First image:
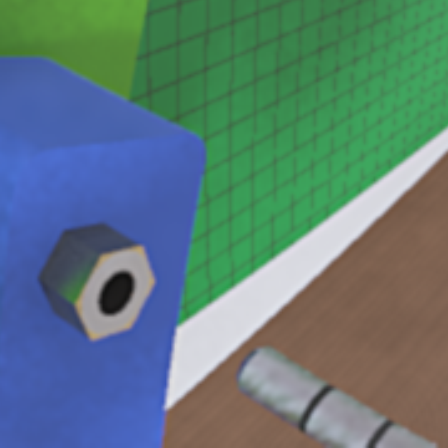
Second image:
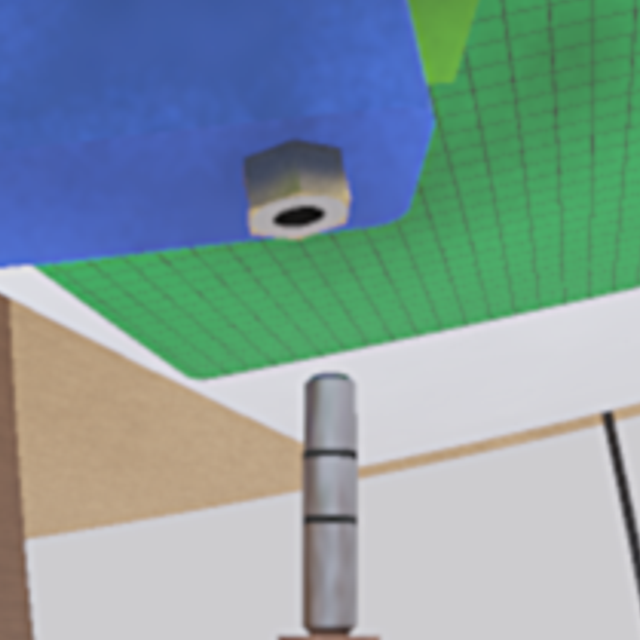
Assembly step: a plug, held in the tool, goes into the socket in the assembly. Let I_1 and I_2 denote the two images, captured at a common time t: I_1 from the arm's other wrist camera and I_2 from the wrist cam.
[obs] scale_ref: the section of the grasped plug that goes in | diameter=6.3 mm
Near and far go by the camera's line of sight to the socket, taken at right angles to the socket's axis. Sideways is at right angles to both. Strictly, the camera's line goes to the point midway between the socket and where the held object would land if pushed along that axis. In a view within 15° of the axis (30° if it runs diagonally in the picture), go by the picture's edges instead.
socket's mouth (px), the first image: (116,293)
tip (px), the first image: (248,364)
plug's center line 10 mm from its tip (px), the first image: (322,412)
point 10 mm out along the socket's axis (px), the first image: (175,330)
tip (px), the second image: (330,376)
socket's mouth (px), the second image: (299,216)
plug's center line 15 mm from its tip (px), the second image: (329,504)
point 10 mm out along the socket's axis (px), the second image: (310,292)
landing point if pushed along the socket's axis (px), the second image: (305,217)
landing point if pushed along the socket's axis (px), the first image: (119,287)
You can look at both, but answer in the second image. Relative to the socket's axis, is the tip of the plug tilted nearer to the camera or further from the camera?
nearer
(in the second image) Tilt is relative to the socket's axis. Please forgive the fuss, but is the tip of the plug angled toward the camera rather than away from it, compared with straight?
Yes
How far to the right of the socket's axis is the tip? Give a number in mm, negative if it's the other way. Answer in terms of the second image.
0.7
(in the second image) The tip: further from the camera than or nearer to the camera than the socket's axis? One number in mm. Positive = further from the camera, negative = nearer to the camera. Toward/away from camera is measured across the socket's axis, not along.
0.4
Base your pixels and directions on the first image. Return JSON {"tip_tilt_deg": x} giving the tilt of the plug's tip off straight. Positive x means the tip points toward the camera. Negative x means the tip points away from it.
{"tip_tilt_deg": 7}
